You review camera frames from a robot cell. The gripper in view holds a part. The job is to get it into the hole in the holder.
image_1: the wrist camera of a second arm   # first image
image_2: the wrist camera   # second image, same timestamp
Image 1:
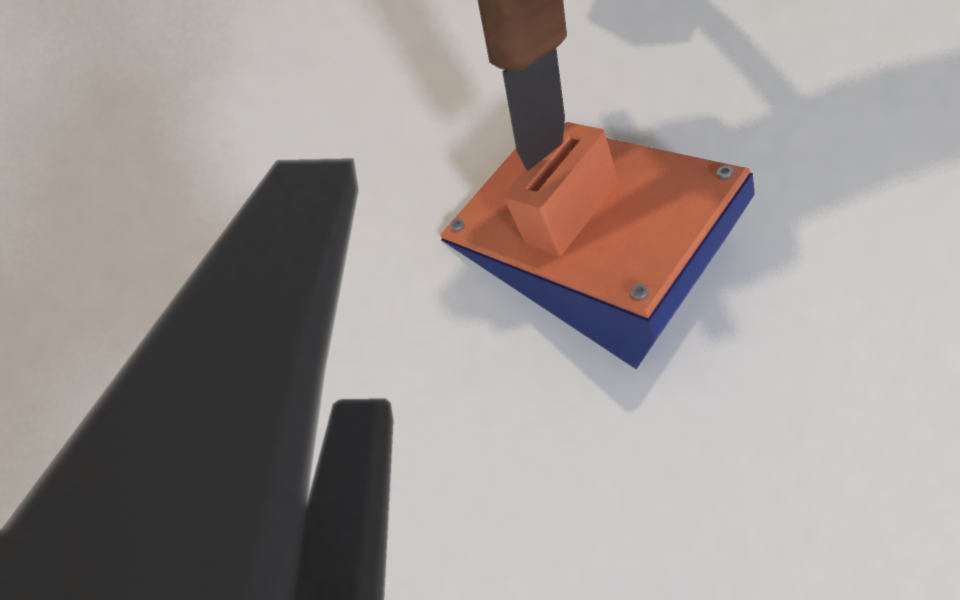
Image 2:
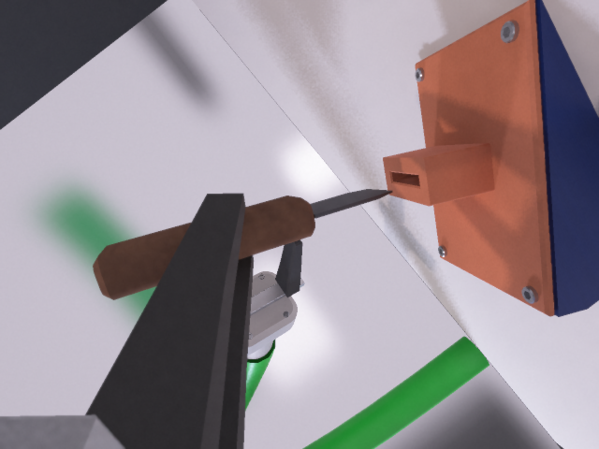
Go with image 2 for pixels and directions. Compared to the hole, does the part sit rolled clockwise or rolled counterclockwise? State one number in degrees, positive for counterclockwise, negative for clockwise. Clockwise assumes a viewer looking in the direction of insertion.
0.2
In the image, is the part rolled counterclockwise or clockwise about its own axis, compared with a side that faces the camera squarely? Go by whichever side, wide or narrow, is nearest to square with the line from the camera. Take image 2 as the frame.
clockwise
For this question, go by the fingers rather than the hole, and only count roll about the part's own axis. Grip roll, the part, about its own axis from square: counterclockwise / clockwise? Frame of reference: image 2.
counterclockwise
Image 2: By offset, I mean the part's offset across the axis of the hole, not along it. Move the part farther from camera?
No
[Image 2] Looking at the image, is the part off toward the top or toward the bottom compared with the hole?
It's off toward the bottom of the image.
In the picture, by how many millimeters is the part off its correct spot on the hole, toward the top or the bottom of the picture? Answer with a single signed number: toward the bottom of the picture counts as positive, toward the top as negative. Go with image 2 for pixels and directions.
+2.2 mm
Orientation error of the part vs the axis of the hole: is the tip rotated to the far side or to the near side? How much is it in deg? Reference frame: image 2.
far side, 12.9°
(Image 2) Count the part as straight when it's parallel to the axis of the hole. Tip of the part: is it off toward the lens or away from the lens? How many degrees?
Away from the lens, 12.9°
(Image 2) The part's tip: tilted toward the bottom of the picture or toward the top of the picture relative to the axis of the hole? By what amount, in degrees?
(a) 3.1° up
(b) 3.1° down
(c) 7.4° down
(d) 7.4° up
a
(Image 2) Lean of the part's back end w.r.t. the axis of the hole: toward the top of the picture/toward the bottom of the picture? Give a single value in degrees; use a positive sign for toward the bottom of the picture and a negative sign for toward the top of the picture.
3.1
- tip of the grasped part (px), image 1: [544, 157]
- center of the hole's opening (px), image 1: [553, 162]
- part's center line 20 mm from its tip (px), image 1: [535, 96]
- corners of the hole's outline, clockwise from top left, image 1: [570, 136], [579, 138], [536, 190], [527, 187]
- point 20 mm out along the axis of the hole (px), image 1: [535, 113]
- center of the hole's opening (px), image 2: [403, 179]
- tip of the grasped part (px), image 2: [379, 190]
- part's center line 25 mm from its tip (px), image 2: [321, 207]
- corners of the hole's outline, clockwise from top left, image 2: [390, 172], [417, 175], [419, 187], [391, 181]
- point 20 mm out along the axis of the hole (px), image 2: [351, 190]
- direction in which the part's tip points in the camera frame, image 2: [0.91, -0.28, 0.31]
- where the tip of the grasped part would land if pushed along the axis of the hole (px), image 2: [399, 185]
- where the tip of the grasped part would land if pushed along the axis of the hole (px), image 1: [552, 175]
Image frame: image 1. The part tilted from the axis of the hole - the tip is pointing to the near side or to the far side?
near side
